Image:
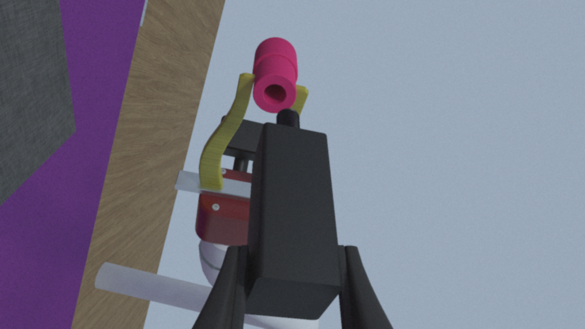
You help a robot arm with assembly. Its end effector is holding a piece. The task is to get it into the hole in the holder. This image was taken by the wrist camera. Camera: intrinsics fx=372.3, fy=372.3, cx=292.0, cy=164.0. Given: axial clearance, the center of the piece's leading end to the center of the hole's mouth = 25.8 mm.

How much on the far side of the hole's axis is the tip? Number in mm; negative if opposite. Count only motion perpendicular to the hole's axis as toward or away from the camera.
-3.3

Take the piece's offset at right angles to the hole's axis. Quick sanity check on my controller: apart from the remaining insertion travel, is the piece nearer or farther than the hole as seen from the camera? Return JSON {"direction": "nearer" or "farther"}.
{"direction": "nearer"}

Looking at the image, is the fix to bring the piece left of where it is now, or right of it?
The fix is to bring it left.

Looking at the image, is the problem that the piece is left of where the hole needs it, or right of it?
It's right of it.

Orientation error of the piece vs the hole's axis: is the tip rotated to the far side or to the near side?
near side
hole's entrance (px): (274, 94)
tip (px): (287, 116)
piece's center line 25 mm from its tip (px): (288, 158)
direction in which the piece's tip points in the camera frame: [-0.02, -0.72, 0.70]
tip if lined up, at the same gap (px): (273, 123)
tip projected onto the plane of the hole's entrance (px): (287, 88)
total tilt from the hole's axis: 7°
